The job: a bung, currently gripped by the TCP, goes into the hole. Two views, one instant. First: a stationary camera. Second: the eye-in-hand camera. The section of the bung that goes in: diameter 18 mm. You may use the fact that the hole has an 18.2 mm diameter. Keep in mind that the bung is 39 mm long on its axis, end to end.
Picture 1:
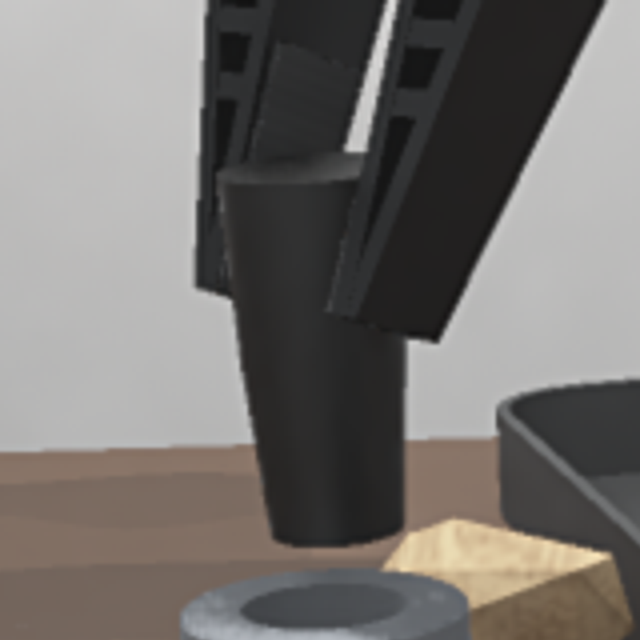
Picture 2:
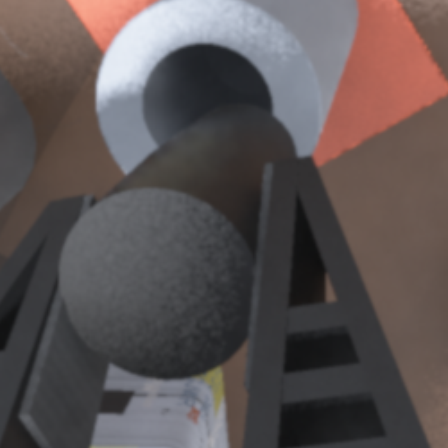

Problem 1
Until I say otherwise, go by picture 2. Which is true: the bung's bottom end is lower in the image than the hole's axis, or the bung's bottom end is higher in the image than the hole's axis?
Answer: lower
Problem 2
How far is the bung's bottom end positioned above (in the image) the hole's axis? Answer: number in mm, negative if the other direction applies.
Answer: -5
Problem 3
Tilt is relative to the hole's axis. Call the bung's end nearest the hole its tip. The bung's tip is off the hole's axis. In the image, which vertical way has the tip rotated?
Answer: Down
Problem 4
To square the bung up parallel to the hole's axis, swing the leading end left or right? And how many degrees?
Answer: 1 degree left
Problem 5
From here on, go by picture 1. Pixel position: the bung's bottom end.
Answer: (337, 529)
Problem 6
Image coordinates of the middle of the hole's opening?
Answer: (324, 606)
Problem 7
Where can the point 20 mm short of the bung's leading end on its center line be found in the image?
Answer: (322, 347)
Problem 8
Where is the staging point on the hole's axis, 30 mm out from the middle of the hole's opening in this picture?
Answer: (306, 327)
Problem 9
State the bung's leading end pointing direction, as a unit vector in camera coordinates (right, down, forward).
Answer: [0.07, 0.91, 0.40]
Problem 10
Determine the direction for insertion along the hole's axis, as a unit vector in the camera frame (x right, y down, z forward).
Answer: [0.05, 0.92, 0.38]
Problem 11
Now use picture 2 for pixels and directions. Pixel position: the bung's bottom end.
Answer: (241, 158)
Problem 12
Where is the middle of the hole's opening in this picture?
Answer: (207, 108)
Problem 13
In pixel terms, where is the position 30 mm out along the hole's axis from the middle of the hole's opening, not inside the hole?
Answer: (145, 187)
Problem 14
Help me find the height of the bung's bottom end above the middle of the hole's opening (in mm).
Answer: 7
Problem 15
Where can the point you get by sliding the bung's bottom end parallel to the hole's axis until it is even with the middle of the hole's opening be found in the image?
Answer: (250, 142)
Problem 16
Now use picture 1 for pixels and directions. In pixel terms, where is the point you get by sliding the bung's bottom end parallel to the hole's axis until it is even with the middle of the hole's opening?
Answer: (341, 587)
